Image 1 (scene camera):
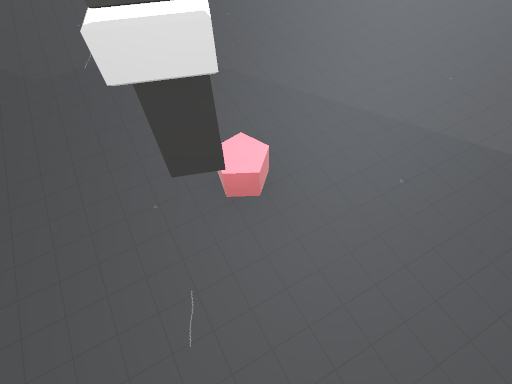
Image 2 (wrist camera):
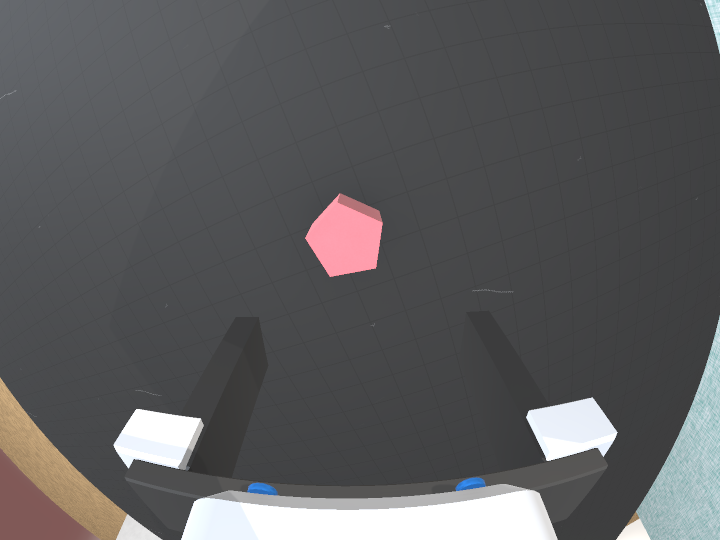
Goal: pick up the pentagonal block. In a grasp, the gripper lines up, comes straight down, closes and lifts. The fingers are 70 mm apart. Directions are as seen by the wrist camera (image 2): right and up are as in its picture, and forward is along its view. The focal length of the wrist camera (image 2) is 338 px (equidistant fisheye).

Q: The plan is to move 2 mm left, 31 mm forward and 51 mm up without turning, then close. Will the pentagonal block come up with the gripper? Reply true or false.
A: false

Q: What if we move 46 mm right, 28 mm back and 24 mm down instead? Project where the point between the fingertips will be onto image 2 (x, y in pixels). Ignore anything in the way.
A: (517, 429)

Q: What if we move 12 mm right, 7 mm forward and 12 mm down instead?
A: (393, 367)

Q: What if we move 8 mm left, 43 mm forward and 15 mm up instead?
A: (345, 289)

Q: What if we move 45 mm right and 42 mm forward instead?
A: (455, 320)
